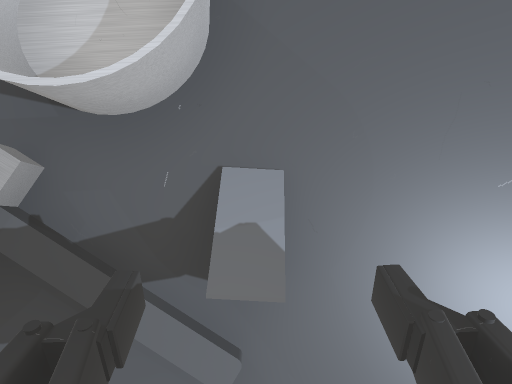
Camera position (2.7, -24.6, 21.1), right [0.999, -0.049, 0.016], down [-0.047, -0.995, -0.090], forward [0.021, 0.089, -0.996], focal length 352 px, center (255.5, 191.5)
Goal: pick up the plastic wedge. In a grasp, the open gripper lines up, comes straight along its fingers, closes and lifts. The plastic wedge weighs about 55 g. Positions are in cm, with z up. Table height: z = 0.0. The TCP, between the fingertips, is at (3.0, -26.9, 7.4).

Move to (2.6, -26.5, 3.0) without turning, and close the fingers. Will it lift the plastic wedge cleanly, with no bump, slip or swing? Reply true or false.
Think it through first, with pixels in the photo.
Open fingertips: (162, 262) and (335, 259)
Their height above the table: 3.0 cm
Way in: clear.
The fingers overlap it by 2.2 cm from their tips.
Width at the pads: 3.7 cm
Once gripped, the pads press on it head-on.
Weight: about 55 g
Center of mass: (248, 244)
The pads can hold that.
Answer: true
